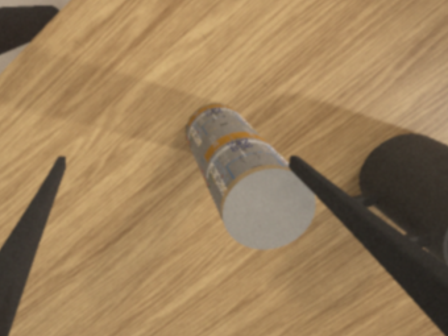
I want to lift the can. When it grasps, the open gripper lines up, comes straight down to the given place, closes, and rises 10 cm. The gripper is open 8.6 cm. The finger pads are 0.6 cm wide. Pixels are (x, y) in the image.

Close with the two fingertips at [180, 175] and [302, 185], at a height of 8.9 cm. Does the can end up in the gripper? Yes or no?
Yes
